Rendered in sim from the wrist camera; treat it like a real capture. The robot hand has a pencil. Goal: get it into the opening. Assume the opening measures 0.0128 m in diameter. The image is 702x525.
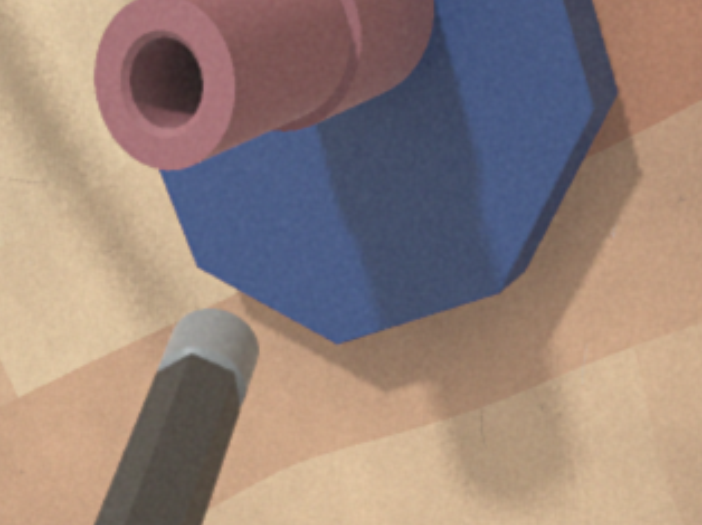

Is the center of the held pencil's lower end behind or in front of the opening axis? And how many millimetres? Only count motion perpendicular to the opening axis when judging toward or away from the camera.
in front, 22 mm

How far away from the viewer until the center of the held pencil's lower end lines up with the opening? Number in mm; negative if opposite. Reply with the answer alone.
+22

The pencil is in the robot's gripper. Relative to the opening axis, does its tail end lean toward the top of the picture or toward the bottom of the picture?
down

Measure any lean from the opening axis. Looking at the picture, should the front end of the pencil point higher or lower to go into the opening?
lower

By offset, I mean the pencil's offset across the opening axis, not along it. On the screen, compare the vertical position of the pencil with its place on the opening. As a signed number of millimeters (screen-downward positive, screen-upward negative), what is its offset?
+33 mm

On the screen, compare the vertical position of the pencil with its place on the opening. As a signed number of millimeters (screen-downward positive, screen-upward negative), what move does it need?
-33 mm

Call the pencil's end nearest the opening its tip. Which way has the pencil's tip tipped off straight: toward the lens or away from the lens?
Away from the lens, by 8°.

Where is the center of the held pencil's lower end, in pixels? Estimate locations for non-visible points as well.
[216, 342]

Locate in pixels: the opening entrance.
[162, 85]

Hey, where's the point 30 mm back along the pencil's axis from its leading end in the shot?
[155, 507]

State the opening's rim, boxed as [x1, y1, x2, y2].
[126, 38, 199, 129]

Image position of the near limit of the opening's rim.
[195, 66]

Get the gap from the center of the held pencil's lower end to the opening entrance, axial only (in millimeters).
45 mm

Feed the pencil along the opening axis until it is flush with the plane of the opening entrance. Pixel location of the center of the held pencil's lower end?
[368, 244]

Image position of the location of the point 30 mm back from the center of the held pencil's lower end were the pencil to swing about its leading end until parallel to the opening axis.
[77, 431]
